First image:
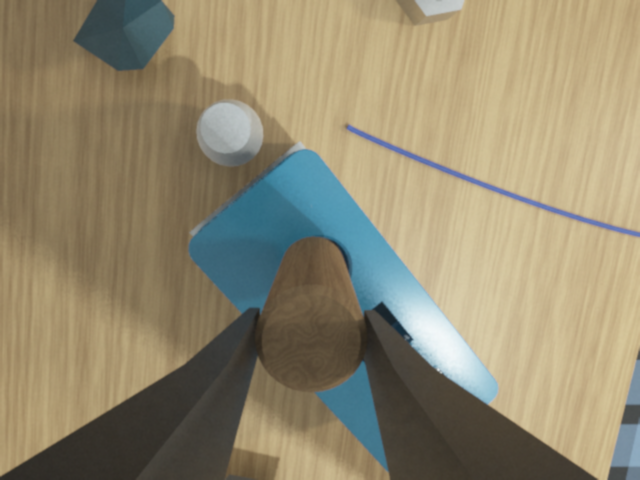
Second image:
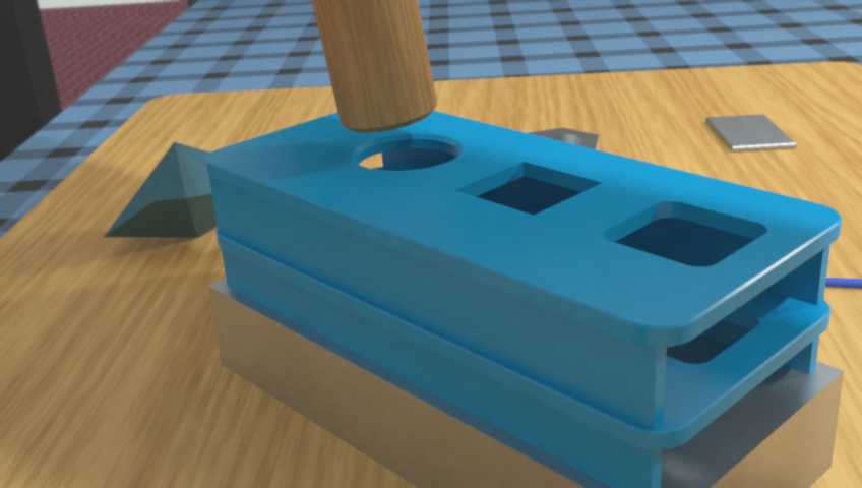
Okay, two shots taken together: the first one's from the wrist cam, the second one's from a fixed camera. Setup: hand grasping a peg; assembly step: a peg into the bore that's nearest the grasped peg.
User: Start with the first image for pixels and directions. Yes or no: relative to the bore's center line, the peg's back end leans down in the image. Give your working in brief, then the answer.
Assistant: Tip at (313, 267)
50 mm back along its center line: (312, 301)
If it were straight, that would be at (333, 305)
The difference has a component of 4.3 px up in the image
At about 3.29 px/mm, that's 4.3 / 3.29 = 1.3 mm
Its back end leans asin(1.3 / 50) = 1° that way, so its tip points down in the image
Answer: no

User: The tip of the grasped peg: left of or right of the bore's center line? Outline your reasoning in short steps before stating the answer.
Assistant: Tip at (313, 267), bore at (319, 268)
Gap along the axis ≈ 8.3 mm
Pushed straight in, it lands at (310, 262)
Its miss has a component of 8.4 px left
Scale that way ≈ 2.36 px/mm
Offset = 8.4 / 2.36 = 3.6 mm
Answer: left

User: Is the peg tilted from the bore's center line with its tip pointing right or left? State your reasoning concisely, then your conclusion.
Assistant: Tip at (313, 267)
50 mm back along its center line: (312, 301)
If it were straight, that would be at (333, 305)
The difference has a component of 21.2 px left
At about 3.39 px/mm, that's 21.2 / 3.39 = 6.3 mm
Its back end leans asin(6.3 / 50) = 7° that way, so its tip points right
Answer: right

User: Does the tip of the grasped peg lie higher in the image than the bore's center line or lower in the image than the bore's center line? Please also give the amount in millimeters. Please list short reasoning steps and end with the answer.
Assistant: Tip at (313, 267), bore at (319, 268)
Gap along the axis ≈ 8.3 mm
Pushed straight in, it lands at (310, 262)
Its miss has a component of 6.1 px up in the image
Scale that way ≈ 2.32 px/mm
Offset = 6.1 / 2.32 = 2.6 mm
Answer: 2.6 mm higher
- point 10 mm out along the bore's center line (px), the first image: (322, 274)
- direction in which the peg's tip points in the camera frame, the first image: [-0.01, -0.14, 0.99]
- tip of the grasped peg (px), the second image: (390, 118)
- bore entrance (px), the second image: (406, 151)
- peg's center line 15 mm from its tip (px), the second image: (377, 61)
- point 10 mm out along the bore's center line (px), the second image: (404, 113)
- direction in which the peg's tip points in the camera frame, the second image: [0.19, 0.90, 0.39]
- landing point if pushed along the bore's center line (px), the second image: (392, 149)
